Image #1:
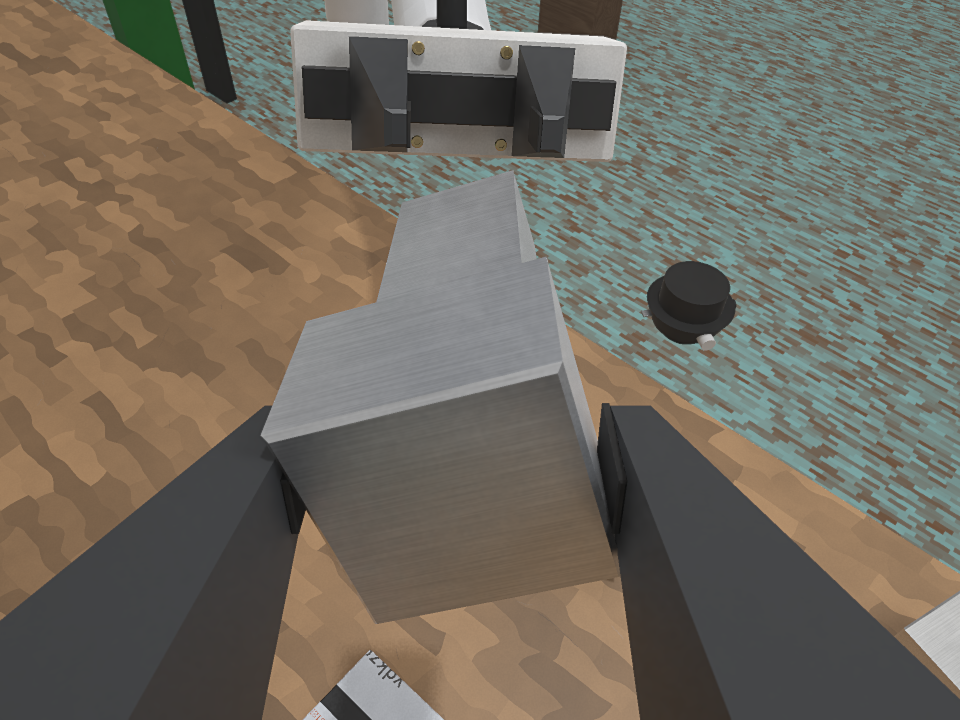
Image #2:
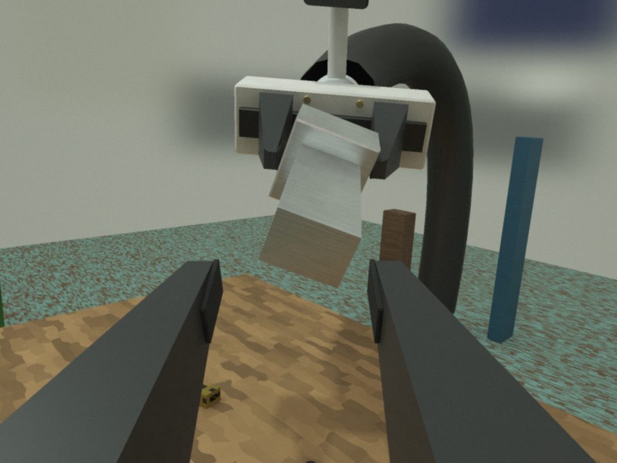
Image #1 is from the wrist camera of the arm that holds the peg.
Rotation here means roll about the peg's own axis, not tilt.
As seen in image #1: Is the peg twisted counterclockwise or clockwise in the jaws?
counterclockwise
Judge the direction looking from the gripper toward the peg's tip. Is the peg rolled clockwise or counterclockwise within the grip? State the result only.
counterclockwise
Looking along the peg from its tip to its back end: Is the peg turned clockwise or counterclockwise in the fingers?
clockwise
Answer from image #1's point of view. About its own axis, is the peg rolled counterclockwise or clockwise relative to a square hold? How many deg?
17° counterclockwise
